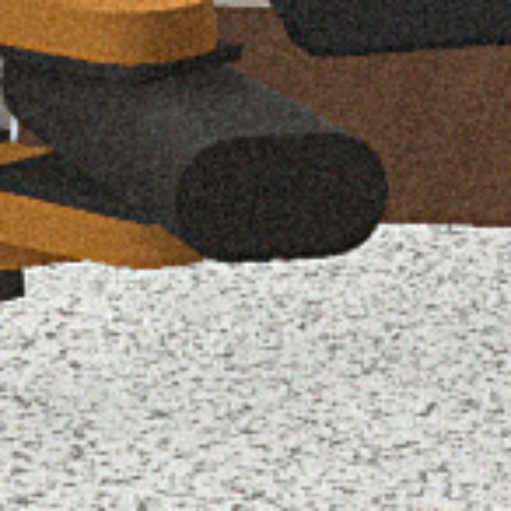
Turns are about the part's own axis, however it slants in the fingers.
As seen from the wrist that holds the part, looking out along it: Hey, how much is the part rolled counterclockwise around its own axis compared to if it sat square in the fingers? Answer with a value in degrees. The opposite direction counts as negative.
+5

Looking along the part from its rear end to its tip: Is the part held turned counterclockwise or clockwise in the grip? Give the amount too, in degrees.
counterclockwise, 5°

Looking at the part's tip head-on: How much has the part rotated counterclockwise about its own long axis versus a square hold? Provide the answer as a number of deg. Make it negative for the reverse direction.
-5

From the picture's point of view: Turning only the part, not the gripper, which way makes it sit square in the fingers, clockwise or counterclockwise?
counterclockwise
